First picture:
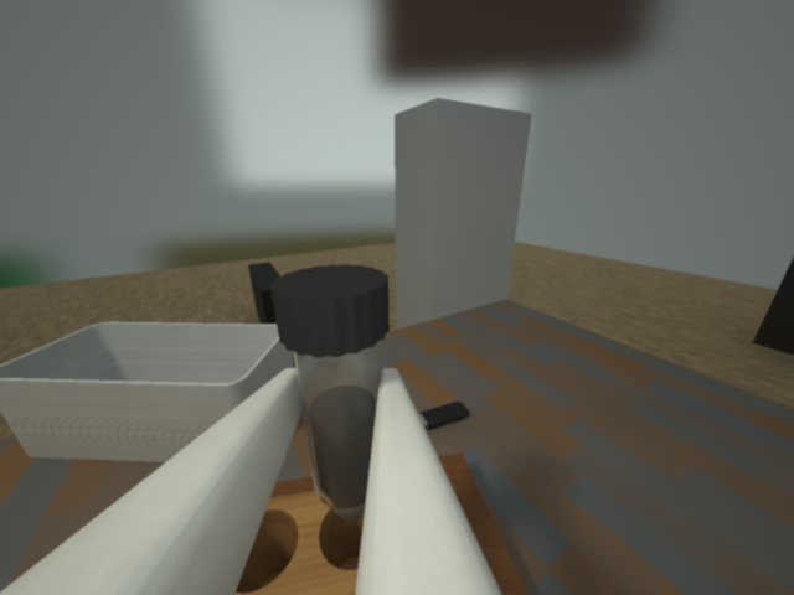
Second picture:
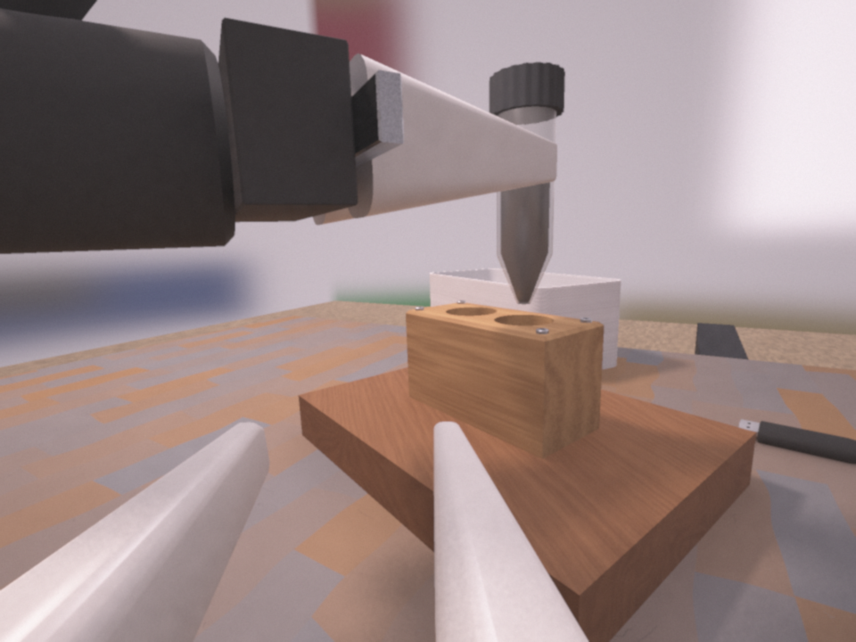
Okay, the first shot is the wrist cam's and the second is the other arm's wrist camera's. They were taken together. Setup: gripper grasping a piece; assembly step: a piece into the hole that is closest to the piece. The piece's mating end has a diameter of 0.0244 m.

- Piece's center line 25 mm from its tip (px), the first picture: [348, 467]
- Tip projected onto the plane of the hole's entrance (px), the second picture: [523, 319]
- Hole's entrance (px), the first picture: [354, 528]
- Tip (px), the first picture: [352, 515]
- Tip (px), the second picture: [523, 303]
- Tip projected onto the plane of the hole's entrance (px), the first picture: [354, 528]
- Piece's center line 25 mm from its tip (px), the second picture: [524, 247]
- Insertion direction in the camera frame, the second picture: [0.03, 0.98, 0.19]
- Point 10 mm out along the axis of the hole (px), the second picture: [523, 298]
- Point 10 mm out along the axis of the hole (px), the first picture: [352, 511]
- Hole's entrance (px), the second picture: [523, 319]
